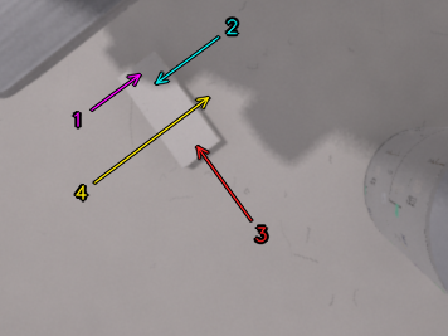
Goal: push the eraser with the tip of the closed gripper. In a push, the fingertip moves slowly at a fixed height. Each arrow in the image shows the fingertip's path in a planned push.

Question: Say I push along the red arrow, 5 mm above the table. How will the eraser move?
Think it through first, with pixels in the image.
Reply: The push goes from [251, 220] to [197, 147].
In the image, it goes mostly up.
The center of mass is at [170, 109].
The push's line passes through the center of mass.
Pushing up, through the center of mass, slides it with almost no turn.
Answer: It slides along with almost no turn.
